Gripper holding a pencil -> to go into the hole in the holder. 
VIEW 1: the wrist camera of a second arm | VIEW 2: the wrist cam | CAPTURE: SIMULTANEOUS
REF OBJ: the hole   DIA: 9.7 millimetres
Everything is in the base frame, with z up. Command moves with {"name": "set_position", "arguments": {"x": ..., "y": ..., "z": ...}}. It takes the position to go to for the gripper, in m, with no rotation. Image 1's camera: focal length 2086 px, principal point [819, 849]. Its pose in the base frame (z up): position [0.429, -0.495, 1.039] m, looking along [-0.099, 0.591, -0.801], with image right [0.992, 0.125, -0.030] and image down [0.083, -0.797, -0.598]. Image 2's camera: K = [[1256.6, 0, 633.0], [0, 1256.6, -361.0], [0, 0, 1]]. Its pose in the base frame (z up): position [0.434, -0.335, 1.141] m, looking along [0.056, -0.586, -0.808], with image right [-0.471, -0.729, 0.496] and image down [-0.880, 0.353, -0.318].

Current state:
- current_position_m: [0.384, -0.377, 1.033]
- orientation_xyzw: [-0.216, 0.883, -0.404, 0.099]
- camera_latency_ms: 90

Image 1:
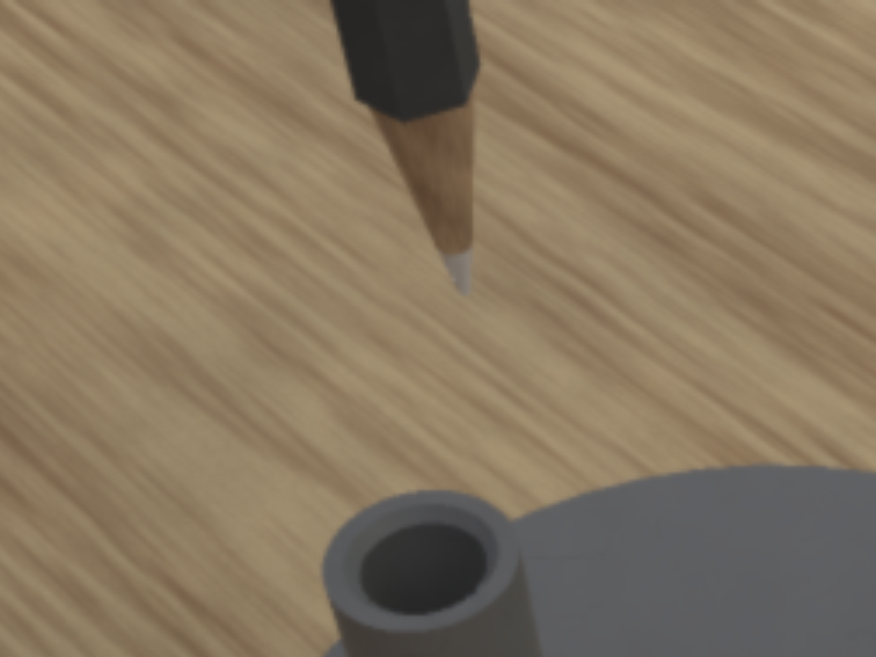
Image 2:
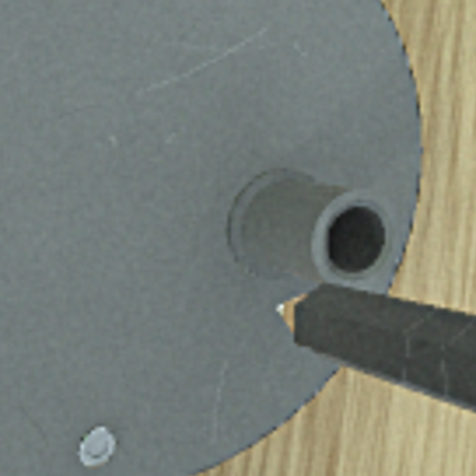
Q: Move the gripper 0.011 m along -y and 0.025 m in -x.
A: {"name": "set_position", "arguments": {"x": 0.359, "y": -0.388, "z": 1.033}}
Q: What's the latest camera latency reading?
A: 90 ms
